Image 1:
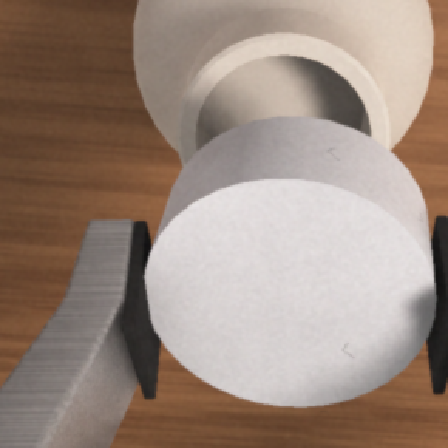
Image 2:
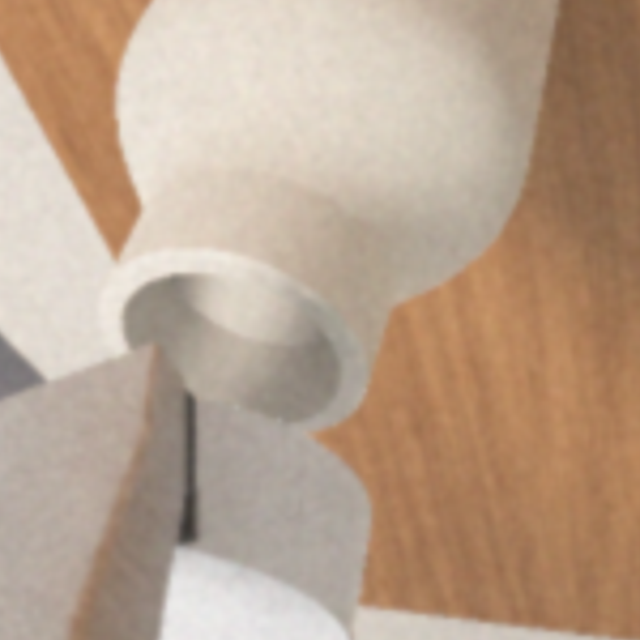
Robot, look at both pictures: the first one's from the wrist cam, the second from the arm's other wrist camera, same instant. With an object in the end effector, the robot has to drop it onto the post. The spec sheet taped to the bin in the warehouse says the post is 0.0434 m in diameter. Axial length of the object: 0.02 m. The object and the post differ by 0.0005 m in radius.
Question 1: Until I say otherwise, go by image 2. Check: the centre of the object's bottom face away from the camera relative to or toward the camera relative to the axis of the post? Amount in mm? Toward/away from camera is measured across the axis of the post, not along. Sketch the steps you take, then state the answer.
Image 2: leading end at (201, 491), post at (229, 353)
Image 1: leading end at (296, 234), post at (283, 141)
Let g be the gap along the axis, d the offset away from image 2's camera, and s the offset to the right in image 2
s ≈ 3.5 mm
In image 2 it looks 18.9 mm out along the axis: 0.81 g + 0.59 d - 0.01 s = 18.9
In image 1 it looks 16.4 mm out along the axis: 0.39 g - 0.55 d + 0.74 s = 16.4
Solving: g = 27.5 mm, d = -5.6 mm
Answer: toward, 5.6 mm
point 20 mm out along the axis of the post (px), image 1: (283, 185)
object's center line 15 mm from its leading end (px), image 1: (290, 286)
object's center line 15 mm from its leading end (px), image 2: (177, 590)
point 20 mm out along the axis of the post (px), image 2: (187, 457)
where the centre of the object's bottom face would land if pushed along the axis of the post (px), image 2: (258, 342)
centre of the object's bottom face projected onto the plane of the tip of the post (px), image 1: (294, 169)

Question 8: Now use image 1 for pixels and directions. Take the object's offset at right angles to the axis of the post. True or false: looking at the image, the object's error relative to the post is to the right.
True

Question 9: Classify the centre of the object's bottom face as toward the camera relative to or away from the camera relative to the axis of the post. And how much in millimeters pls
away, 6.1 mm
